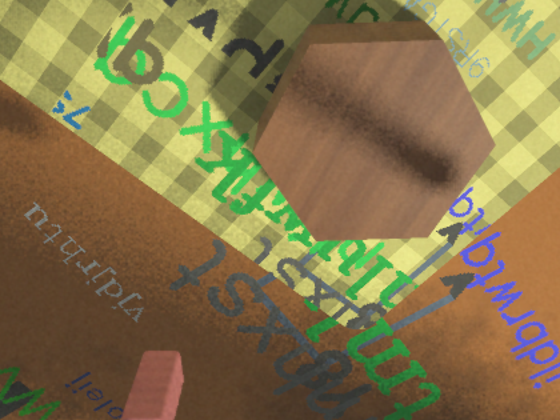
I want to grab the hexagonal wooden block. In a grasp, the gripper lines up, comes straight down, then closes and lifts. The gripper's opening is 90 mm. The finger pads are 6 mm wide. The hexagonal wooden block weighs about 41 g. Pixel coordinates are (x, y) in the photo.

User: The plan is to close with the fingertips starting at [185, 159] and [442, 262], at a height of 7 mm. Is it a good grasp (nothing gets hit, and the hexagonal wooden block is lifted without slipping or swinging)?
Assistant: No.
